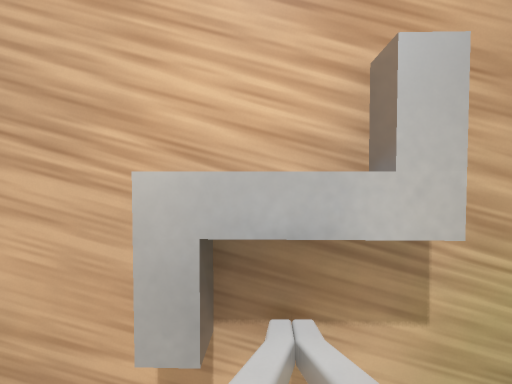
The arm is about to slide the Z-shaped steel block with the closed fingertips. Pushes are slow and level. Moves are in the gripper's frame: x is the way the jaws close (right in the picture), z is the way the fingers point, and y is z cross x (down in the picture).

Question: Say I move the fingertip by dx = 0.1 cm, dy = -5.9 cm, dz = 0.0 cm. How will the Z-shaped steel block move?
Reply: It slides along with almost no turn.

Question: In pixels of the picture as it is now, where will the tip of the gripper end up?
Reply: (292, 193)

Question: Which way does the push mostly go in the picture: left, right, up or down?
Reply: up
